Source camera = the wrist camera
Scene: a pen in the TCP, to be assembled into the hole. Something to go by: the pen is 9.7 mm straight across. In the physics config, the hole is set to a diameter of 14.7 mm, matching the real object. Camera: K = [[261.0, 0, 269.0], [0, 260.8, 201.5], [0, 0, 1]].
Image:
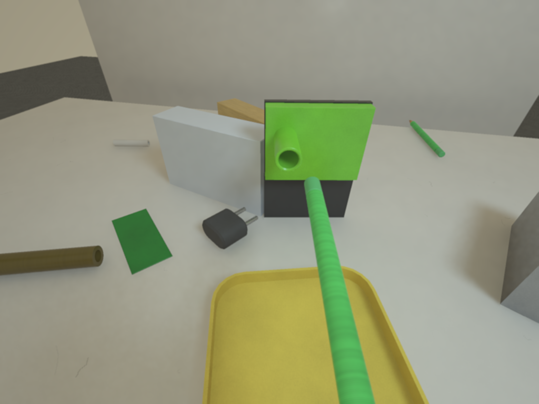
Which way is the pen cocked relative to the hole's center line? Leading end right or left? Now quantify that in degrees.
right, 2 degrees

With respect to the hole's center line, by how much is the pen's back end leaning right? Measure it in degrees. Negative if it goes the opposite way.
-2

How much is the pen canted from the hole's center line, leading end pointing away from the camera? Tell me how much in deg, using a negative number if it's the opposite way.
1
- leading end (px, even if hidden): (311, 182)
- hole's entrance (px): (288, 160)
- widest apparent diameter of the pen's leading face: 12 px
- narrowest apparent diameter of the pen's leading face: 10 px
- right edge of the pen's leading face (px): (317, 181)
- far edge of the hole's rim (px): (290, 168)
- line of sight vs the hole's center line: 29 degrees
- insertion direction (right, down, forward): [-0.02, -0.61, 0.79]
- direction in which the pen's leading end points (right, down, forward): [0.02, -0.60, 0.80]
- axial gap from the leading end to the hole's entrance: 28.5 mm
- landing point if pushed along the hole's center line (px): (305, 160)
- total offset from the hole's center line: 12.3 mm
